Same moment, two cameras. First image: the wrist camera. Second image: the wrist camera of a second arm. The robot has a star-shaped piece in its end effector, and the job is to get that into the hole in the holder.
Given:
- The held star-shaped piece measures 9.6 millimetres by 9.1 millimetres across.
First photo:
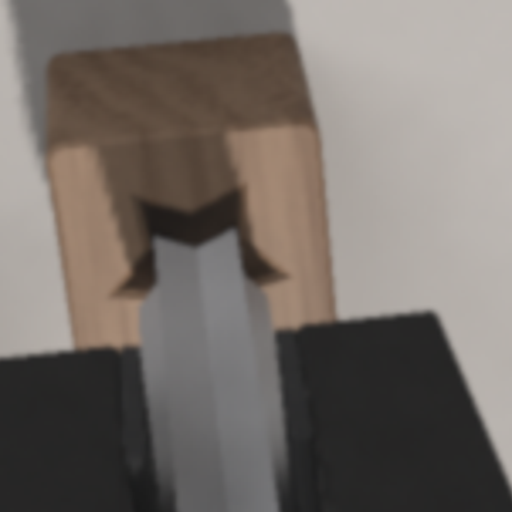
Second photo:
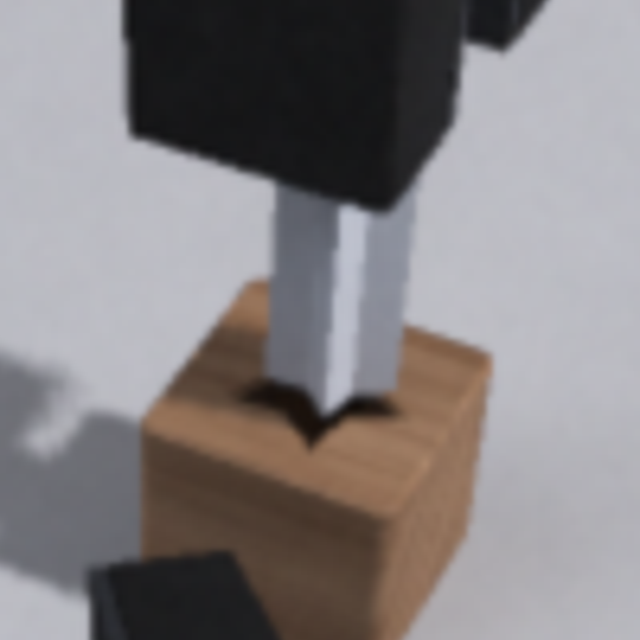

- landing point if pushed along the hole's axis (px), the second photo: (331, 390)

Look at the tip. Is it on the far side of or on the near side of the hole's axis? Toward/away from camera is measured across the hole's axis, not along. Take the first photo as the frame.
far side

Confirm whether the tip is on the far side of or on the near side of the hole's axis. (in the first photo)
far side
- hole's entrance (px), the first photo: (197, 260)
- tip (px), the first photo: (200, 282)
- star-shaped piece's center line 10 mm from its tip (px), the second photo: (341, 261)
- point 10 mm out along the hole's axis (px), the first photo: (204, 320)
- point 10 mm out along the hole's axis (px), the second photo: (327, 280)
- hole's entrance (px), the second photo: (319, 386)
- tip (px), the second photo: (332, 370)
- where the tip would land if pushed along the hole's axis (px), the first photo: (199, 271)
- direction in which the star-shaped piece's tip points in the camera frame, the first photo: [-0.16, -0.50, 0.85]
